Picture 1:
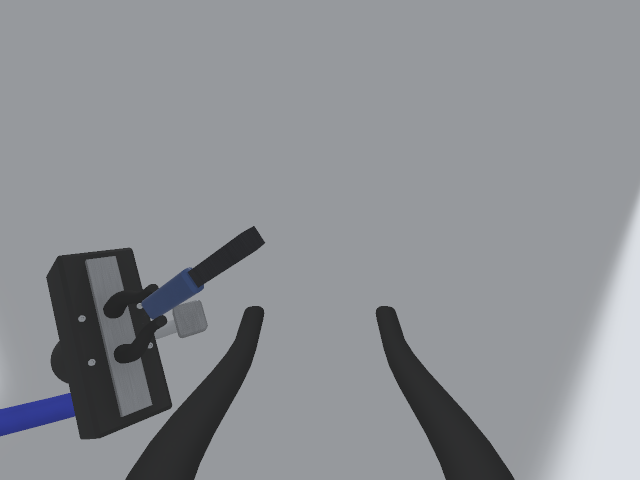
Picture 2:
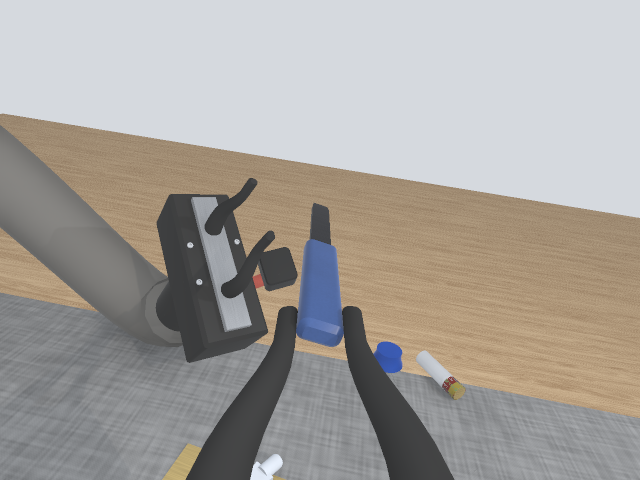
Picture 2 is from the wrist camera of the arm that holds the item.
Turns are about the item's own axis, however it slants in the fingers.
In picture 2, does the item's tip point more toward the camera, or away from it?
away
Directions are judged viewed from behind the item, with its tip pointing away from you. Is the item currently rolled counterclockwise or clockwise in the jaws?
clockwise
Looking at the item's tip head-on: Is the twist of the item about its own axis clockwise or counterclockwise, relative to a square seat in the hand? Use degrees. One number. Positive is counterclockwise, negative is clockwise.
+20
